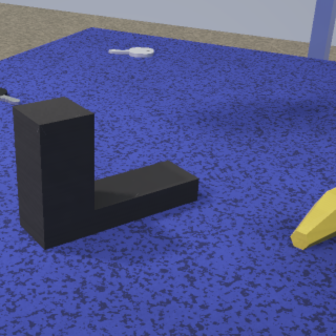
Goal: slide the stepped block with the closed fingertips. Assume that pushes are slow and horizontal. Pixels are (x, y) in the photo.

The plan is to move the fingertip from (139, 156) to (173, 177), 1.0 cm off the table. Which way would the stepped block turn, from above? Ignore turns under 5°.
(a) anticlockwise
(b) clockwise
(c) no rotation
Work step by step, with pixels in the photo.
In the photo, it goes mostly right.
The center of mass is at (83, 180). Projected to the push's height, it's at (84, 203).
The push's line passes above the center of mass.
Pushing right, above the center of mass, turns it clockwise.
Answer: b
